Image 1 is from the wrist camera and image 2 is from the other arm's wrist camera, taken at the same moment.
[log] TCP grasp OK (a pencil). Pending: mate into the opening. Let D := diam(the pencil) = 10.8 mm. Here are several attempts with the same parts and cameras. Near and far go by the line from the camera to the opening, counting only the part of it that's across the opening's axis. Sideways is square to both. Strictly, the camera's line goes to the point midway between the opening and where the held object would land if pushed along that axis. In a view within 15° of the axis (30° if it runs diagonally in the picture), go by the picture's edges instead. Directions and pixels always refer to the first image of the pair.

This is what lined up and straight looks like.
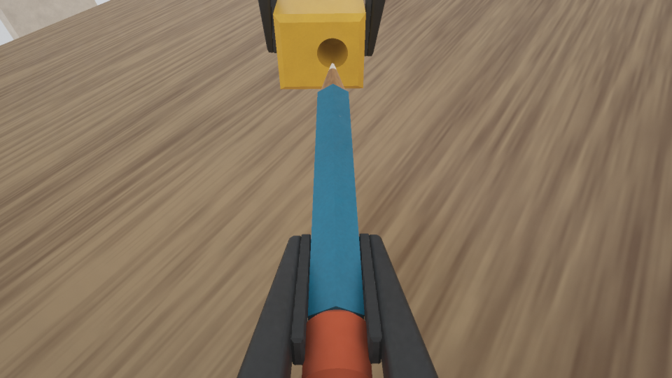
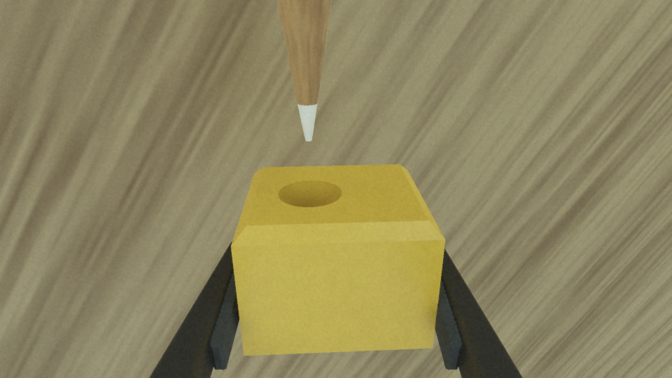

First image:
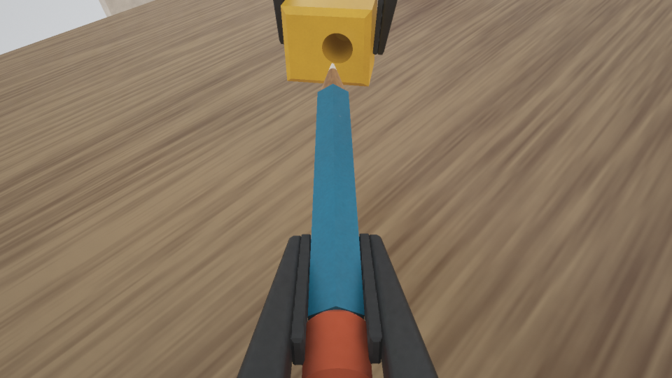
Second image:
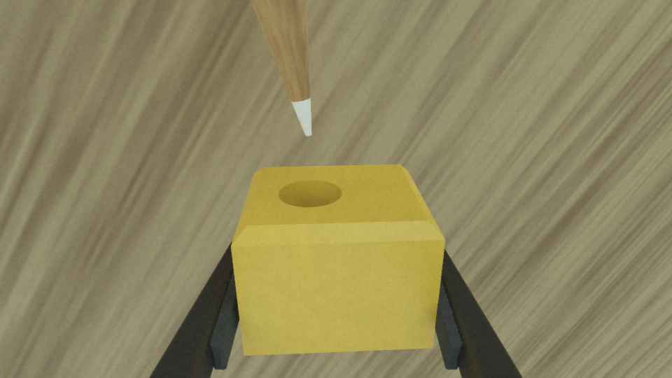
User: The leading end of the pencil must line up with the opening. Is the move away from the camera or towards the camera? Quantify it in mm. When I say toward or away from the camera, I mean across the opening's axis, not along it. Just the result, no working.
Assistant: towards, 1.6 mm
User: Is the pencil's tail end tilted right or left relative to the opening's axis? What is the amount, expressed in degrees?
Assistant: right, 9°
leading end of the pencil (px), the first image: (332, 64)
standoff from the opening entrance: 10.1 mm

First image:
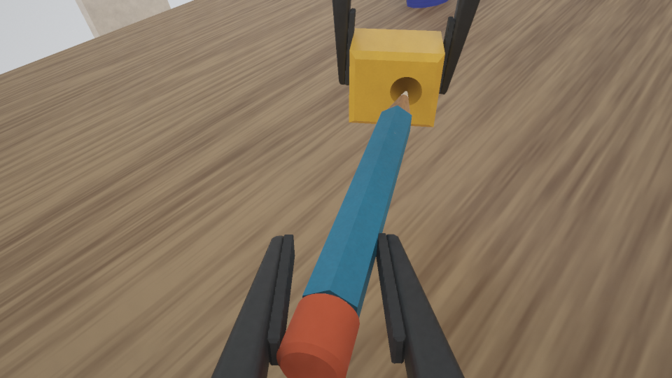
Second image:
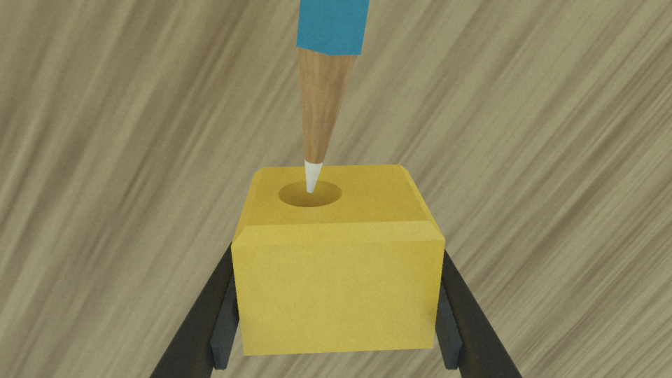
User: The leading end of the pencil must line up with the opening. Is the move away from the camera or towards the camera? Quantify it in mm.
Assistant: towards, 0.2 mm
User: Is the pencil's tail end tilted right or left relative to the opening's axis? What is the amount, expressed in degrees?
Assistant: left, 7°
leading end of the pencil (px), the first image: (406, 92)
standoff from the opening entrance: 0.2 mm

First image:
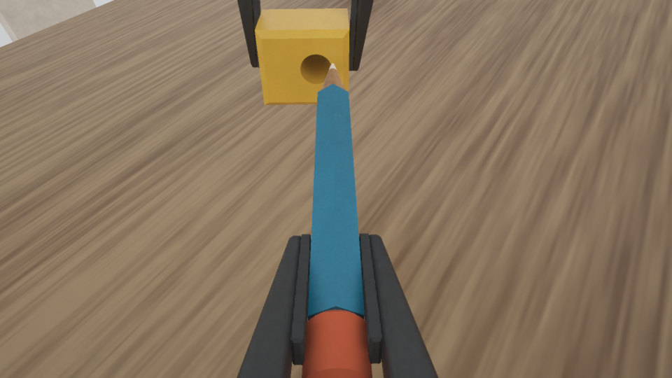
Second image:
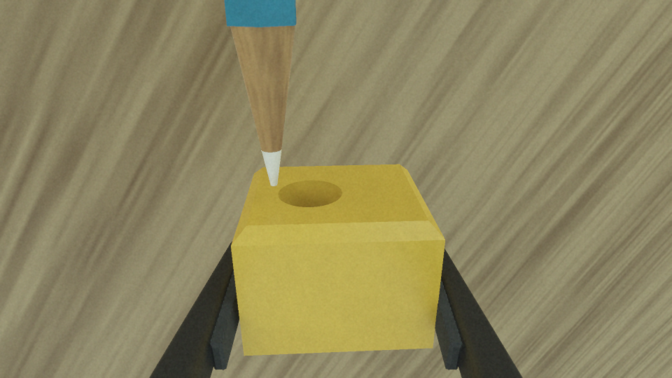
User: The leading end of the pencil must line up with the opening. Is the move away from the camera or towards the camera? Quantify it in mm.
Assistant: away, 3.4 mm
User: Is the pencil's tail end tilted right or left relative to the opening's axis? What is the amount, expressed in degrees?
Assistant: 0°
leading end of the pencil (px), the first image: (332, 64)
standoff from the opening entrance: 3.1 mm
